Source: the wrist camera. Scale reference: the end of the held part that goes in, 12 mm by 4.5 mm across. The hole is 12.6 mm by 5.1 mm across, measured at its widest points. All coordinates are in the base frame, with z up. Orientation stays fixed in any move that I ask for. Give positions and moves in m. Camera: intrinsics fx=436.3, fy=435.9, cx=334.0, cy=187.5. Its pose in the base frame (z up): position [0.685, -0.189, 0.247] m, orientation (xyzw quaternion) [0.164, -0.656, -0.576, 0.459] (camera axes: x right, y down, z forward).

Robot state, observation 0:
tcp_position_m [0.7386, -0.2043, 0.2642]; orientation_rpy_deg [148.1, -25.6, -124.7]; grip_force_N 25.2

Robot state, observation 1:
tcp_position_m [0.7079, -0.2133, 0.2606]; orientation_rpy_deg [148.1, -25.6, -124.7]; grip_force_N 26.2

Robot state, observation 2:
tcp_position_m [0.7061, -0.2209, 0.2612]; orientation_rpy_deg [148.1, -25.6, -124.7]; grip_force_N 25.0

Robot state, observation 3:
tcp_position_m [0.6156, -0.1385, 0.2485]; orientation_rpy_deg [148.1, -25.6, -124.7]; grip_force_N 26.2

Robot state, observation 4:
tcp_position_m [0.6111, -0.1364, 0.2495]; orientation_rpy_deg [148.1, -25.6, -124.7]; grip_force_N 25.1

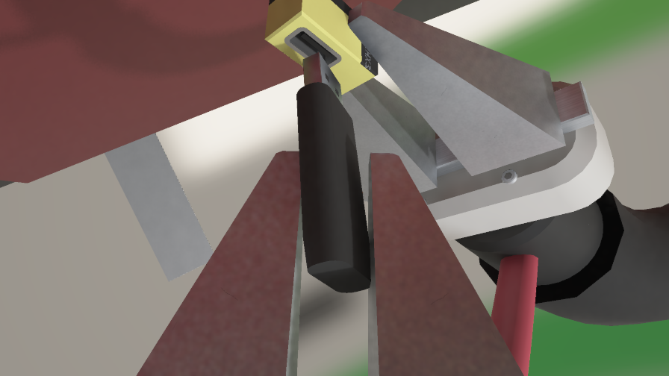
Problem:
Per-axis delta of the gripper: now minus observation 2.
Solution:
[-0.0950, 0.0845, -0.0117]
